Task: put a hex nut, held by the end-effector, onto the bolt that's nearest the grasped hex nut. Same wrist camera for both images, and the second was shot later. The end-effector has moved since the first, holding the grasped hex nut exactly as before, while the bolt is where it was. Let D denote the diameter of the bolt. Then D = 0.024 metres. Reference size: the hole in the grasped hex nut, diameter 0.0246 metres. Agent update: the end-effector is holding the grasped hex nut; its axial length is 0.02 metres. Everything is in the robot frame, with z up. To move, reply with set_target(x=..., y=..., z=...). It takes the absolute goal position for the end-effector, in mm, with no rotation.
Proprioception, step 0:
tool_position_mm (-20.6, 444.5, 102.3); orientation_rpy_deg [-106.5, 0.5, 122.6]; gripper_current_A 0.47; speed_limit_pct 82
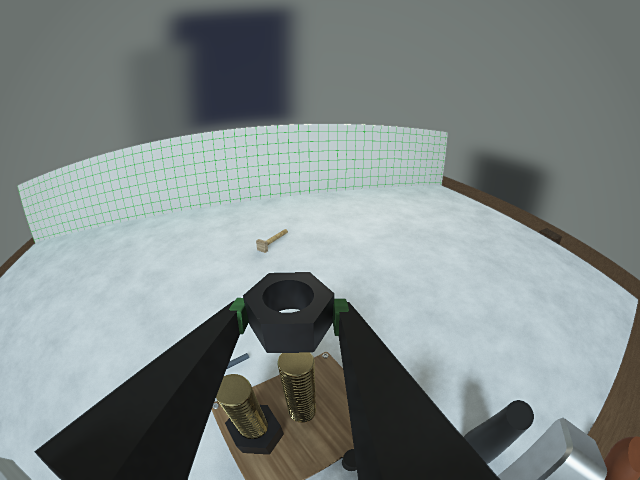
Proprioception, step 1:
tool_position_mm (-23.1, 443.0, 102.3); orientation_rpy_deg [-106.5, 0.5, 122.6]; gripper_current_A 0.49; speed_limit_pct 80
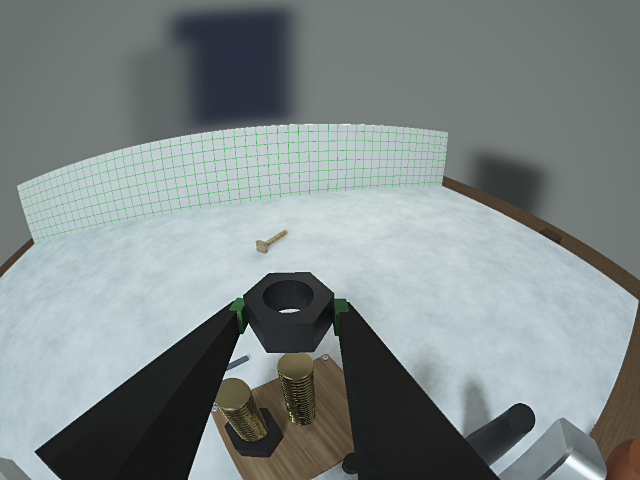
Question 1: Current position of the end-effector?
(-23.1, 443.0, 102.3)
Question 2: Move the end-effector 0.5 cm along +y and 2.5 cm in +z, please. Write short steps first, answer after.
Now at (-23.1, 443.0, 102.3)
Move by (0.0, 5.0, 25.0)
x: -23.1 + 0.0 = -23.1
y: 443.0 + 5.0 = 448.0
z: 102.3 + 25.0 = 127.3
So: set_target(x=-23.1, y=448.0, z=127.3)
